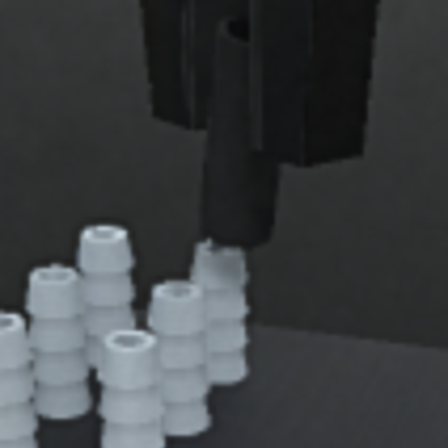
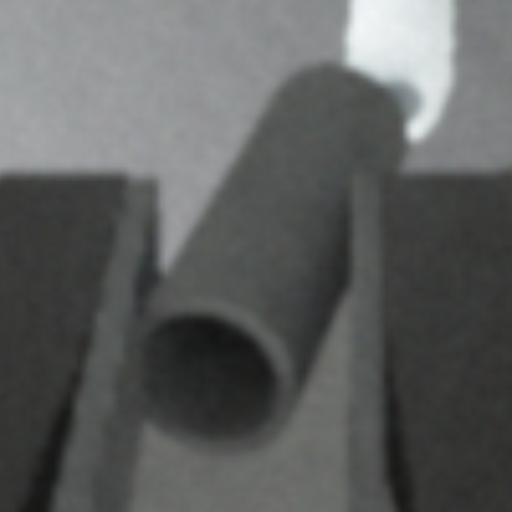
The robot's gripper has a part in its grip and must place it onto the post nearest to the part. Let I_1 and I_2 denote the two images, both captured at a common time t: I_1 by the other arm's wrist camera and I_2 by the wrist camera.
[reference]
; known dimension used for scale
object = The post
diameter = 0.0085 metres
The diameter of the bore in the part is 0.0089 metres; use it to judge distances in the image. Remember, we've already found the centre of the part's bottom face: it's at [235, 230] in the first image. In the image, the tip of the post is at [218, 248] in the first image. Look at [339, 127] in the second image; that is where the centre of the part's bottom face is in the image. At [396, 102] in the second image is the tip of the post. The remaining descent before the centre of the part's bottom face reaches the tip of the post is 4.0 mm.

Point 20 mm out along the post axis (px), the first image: [218, 118]
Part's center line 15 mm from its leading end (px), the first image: [245, 139]
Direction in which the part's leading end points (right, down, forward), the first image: [-0.16, 0.80, 0.58]
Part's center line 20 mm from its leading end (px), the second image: [262, 274]
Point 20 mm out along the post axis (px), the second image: [387, 251]
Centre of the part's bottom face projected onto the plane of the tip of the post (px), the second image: [342, 100]
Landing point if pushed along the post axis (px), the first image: [235, 256]
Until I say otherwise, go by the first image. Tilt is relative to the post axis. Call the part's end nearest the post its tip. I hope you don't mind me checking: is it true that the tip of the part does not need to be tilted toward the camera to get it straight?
No
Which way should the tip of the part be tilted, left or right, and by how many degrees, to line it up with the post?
Right, 6 degrees
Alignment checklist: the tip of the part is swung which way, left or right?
left
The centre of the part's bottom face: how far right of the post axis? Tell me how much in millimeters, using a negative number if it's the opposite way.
2.4
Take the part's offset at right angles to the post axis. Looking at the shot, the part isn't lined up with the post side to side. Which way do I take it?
Left
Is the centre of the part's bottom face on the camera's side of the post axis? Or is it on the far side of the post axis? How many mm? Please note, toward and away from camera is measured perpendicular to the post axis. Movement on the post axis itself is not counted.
3.5 mm to the camera's side
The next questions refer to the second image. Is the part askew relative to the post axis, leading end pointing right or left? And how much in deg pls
11 degrees right
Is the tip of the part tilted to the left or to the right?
The tip is tilted to the right.
